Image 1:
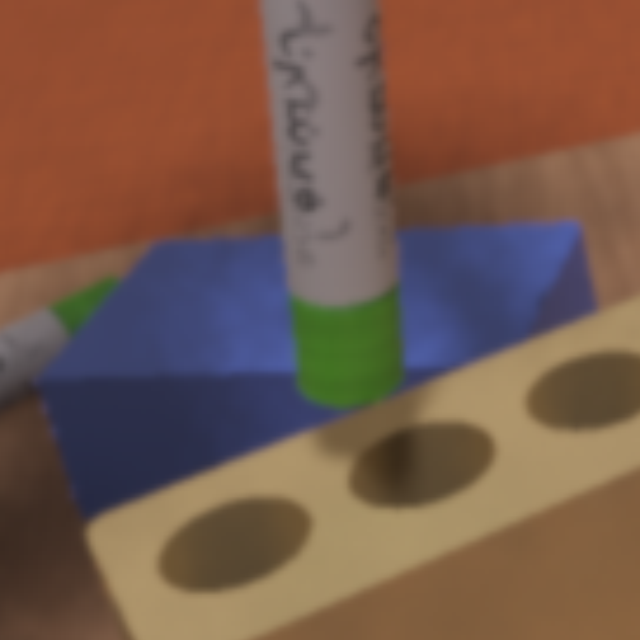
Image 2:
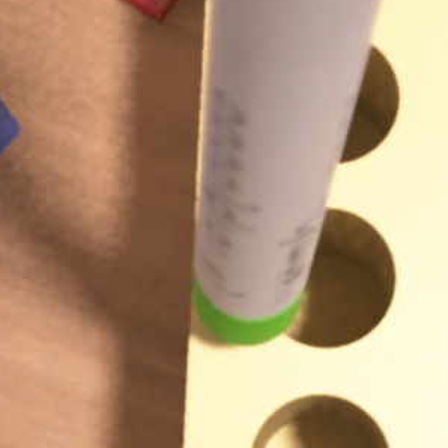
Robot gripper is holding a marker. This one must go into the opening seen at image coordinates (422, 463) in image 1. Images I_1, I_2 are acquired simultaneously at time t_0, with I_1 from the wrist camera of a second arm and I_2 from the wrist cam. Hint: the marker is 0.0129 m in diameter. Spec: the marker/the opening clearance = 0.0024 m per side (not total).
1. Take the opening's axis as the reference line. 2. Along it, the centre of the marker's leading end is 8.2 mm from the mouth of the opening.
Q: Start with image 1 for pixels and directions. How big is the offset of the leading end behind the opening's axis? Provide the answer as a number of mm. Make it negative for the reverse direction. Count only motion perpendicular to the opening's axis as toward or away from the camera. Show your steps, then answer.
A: Leading end at (352, 383), opening at (422, 463)
Gap along the axis ≈ 8.2 mm
Pushed straight in, it lands at (367, 440)
Its miss has a component of 37.5 px away from the viewer
Scale that way ≈ 4.42 px/mm
Offset = 37.5 / 4.42 = 8.5 mm
So: 8.5

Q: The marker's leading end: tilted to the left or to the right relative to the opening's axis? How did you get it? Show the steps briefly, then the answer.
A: Leading end at (352, 383)
30 mm back along its center line: (333, 159)
If it were straight, that would be at (294, 162)
The difference has a component of 38.8 px to the right
At about 8.91 px/mm, that's 38.8 / 8.91 = 4.4 mm
Its top leans asin(4.4 / 30) = 8° that way, so its leading end points to the left
So: Left
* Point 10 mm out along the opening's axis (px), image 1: (404, 392)
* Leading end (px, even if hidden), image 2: (246, 295)
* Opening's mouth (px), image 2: (326, 277)
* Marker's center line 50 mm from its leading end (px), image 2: (268, 163)
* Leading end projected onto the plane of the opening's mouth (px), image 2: (249, 303)

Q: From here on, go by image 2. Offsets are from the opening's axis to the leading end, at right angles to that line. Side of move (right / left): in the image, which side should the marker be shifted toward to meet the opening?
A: Right

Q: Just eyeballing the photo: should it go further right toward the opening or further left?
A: It should go further right.
